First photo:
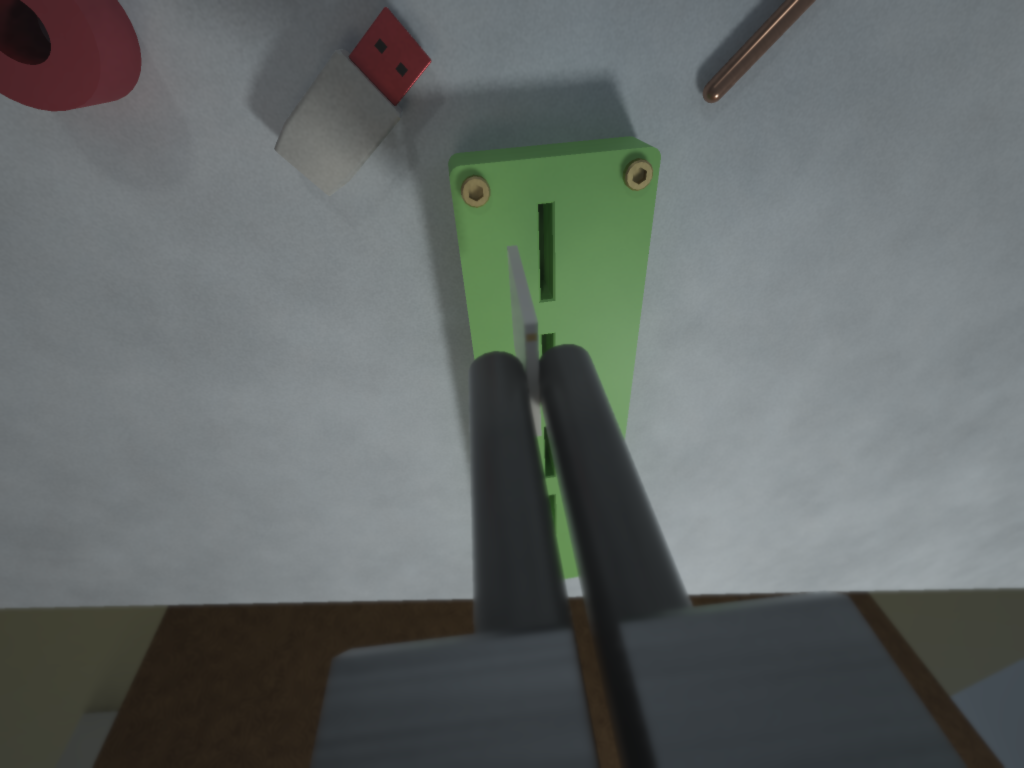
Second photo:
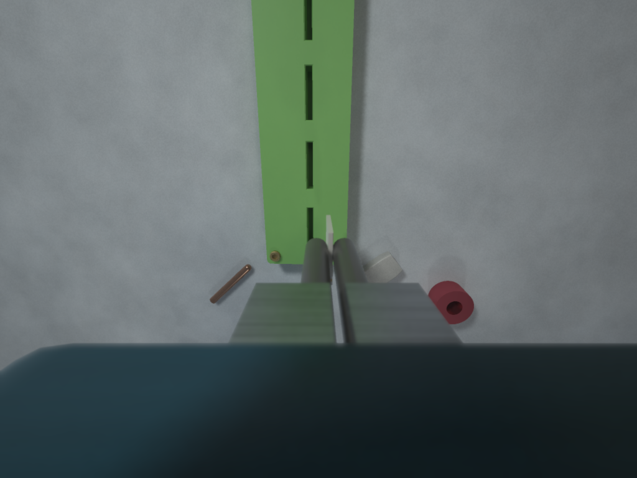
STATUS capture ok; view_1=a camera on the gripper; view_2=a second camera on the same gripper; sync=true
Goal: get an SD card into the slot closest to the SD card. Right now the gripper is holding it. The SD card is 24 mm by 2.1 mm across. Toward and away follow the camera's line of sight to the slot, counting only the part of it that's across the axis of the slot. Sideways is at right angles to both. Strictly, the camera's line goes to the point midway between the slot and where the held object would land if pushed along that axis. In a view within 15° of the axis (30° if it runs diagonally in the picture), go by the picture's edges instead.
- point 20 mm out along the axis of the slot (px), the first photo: (564, 289)
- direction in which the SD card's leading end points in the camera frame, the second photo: [0.00, -0.31, 0.95]
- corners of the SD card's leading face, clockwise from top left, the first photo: (506, 245), (516, 244), (522, 342), (513, 343)
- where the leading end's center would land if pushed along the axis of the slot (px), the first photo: (505, 264)
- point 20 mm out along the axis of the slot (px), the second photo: (307, 239)
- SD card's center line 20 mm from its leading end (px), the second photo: (329, 250)
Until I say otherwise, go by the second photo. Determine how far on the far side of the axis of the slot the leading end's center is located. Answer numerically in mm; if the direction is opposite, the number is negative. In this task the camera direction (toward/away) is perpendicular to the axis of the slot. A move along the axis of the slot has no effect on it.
-3
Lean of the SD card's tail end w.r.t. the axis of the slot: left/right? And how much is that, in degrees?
2° right
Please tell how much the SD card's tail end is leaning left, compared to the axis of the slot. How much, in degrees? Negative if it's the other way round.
-2
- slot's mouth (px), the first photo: (546, 255)
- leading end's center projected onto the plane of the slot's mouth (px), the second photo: (328, 227)
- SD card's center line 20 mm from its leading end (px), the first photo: (525, 346)
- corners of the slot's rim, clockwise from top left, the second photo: (307, 208), (313, 208), (313, 249), (307, 249)
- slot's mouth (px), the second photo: (310, 229)
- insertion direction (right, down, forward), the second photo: [0.04, -0.31, 0.95]
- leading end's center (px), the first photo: (515, 297)
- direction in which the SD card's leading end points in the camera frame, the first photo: [-0.09, -0.61, 0.79]
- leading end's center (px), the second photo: (328, 236)
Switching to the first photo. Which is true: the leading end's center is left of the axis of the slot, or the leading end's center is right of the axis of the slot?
left
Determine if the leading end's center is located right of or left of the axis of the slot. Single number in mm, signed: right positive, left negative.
-11
